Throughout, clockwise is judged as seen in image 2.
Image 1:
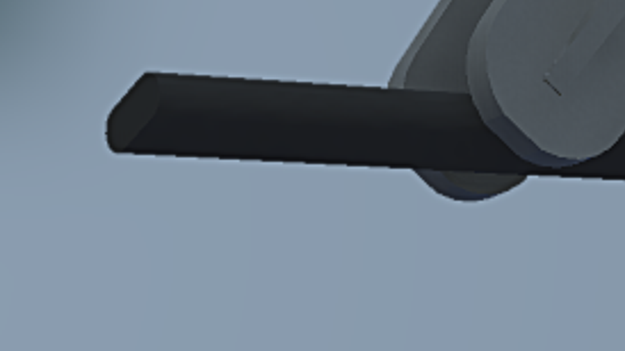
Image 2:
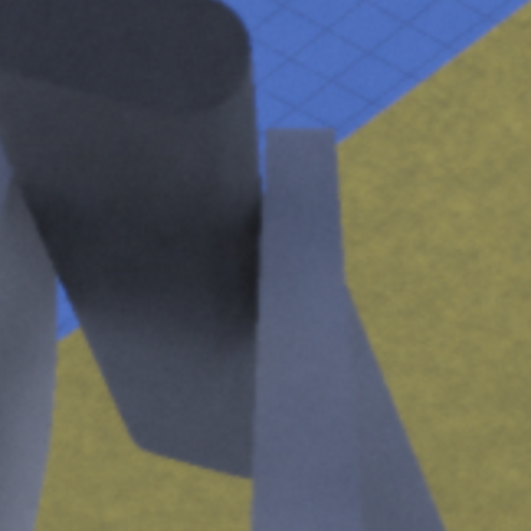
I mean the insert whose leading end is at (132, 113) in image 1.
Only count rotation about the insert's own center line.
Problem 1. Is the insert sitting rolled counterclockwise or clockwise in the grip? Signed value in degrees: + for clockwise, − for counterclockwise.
15
